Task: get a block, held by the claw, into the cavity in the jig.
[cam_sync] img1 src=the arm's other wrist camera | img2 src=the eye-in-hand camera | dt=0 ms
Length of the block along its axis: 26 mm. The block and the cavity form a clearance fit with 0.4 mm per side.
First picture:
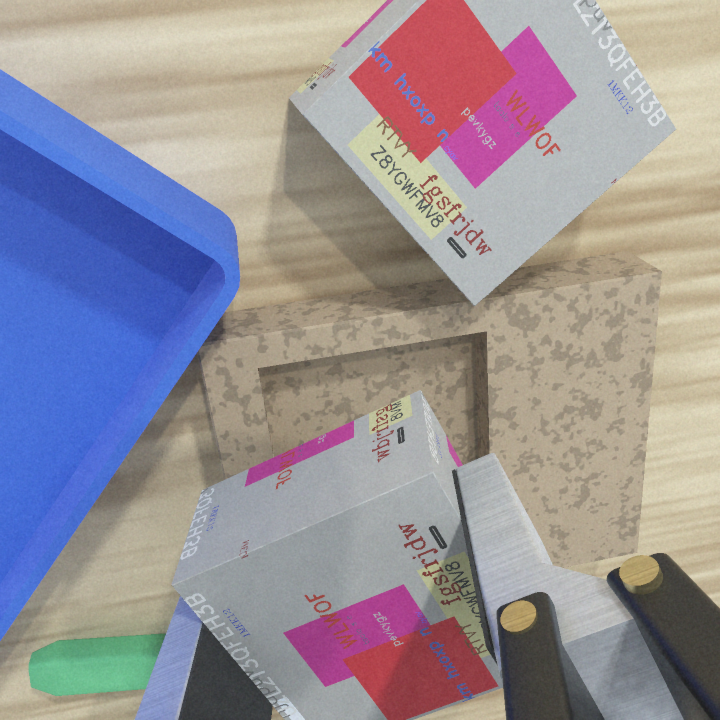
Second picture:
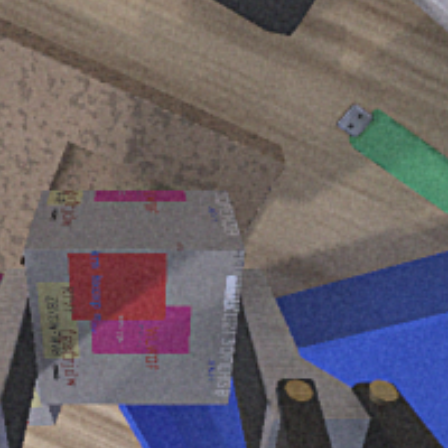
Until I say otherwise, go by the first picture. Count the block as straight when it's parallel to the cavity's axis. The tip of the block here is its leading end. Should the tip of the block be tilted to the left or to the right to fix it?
The tip should be tilted to the left.

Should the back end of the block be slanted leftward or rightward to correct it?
It should be slanted rightward.

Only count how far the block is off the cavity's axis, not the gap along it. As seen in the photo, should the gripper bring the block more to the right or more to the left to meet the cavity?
It should bring it more to the right.

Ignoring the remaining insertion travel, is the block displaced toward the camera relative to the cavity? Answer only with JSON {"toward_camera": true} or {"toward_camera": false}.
{"toward_camera": false}

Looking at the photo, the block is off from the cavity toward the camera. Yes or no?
No

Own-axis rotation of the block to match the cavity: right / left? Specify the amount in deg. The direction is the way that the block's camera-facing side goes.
right, 23°

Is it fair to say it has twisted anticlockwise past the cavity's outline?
Yes

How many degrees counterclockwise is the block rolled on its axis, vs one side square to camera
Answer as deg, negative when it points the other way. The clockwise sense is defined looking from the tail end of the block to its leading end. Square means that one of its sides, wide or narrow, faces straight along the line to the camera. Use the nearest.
27

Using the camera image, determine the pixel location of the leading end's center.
[366, 530]

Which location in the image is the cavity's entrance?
[383, 447]

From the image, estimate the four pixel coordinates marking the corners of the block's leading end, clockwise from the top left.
[201, 489], [420, 389], [521, 567], [320, 646]

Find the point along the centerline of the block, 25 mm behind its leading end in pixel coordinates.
[367, 625]

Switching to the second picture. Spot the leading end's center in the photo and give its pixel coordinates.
[134, 264]

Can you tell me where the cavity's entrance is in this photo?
[112, 237]

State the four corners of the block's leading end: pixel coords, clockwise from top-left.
[42, 189], [226, 189], [214, 328], [54, 328]

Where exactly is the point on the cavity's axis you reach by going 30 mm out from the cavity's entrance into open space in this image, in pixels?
[89, 296]

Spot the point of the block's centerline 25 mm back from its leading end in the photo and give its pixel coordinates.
[134, 331]

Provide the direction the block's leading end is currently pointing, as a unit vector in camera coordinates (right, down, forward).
[0.00, -0.44, 0.90]

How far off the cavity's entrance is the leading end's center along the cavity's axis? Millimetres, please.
18.0 mm

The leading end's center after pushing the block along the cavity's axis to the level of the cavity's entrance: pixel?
[143, 231]

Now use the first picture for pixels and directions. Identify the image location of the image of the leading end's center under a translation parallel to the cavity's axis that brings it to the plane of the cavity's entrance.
[351, 479]

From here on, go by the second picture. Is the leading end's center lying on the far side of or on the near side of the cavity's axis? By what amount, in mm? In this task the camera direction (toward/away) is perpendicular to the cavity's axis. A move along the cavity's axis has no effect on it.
near side, 5.6 mm

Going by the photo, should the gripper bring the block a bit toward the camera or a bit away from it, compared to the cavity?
A bit away from the camera, 5.6 mm.
